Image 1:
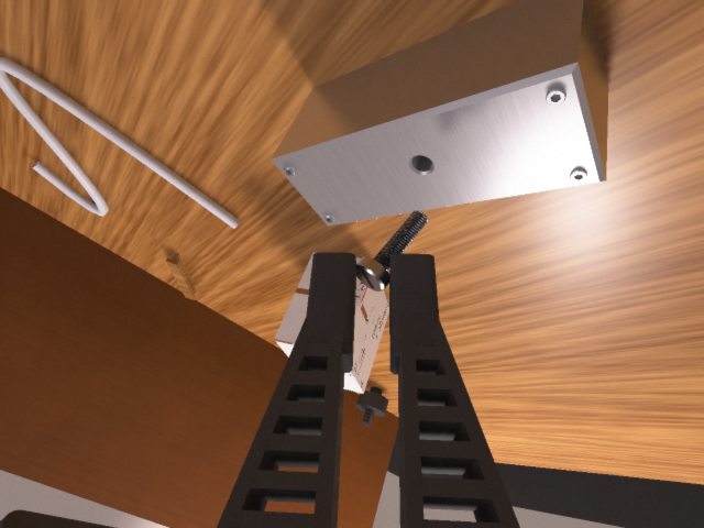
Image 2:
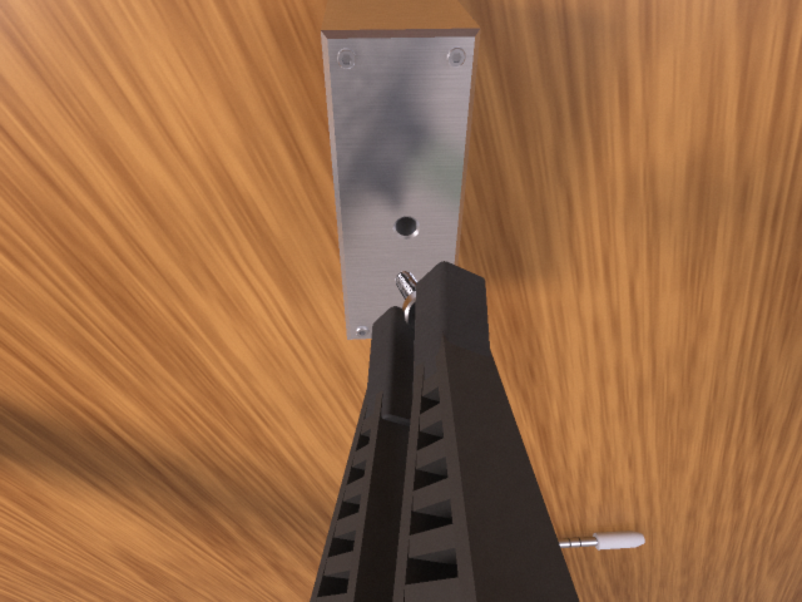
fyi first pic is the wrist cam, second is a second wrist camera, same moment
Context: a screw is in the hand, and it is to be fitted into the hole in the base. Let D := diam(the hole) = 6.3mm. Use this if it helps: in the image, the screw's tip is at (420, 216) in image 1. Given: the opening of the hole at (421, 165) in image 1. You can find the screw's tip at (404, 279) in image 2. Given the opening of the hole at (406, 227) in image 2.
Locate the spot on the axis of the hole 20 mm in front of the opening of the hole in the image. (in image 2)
(412, 269)

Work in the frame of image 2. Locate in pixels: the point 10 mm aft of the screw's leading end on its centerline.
(412, 292)

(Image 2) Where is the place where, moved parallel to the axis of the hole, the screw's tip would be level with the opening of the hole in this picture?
(399, 239)

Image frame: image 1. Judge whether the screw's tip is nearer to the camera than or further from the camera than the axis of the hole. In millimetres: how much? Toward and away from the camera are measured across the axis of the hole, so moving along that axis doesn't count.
Nearer, 0.7 mm

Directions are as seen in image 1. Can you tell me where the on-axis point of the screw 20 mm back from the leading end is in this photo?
(377, 268)

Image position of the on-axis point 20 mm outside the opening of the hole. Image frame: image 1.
(404, 215)

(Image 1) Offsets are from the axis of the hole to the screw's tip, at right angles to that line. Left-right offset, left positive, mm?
-4.3 mm

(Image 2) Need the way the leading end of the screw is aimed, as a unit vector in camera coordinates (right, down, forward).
[-0.19, -0.35, 0.92]

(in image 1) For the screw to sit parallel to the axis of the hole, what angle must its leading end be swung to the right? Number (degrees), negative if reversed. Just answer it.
-19

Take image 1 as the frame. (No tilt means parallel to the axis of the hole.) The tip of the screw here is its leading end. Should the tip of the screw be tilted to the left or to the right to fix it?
The tip should be tilted to the left.

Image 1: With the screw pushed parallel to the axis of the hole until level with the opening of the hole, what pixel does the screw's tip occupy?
(435, 167)

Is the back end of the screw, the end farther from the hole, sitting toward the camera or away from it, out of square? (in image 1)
Away from it

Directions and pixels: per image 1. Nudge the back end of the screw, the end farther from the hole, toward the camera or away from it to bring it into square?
Toward the camera

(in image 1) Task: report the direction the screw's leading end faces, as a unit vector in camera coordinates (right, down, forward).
[0.61, -0.70, 0.37]

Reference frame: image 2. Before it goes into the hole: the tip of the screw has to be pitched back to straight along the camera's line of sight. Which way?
Toward the lens

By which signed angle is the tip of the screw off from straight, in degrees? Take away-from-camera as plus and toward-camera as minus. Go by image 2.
+18°
